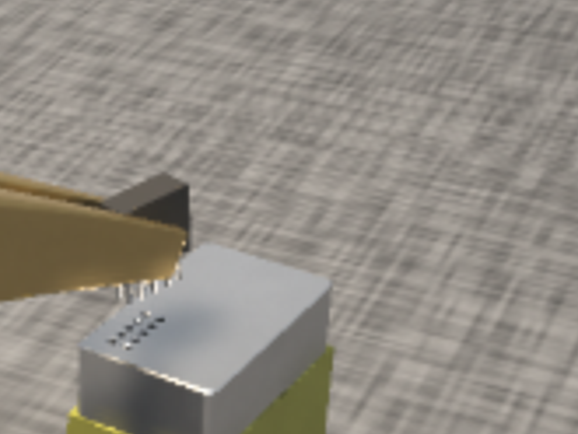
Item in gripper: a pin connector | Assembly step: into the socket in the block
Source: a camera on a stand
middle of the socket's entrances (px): (136, 330)
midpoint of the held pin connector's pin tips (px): (148, 287)
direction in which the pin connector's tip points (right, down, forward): [0.13, 0.87, 0.48]
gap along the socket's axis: 17.0 mm
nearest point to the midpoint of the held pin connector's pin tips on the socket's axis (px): (138, 284)
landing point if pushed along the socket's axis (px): (146, 334)
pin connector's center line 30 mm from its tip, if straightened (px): (153, 202)
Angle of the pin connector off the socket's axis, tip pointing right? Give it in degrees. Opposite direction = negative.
5
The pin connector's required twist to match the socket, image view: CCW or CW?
CCW
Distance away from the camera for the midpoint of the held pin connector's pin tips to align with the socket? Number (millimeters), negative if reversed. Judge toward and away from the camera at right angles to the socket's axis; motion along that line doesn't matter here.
2.0
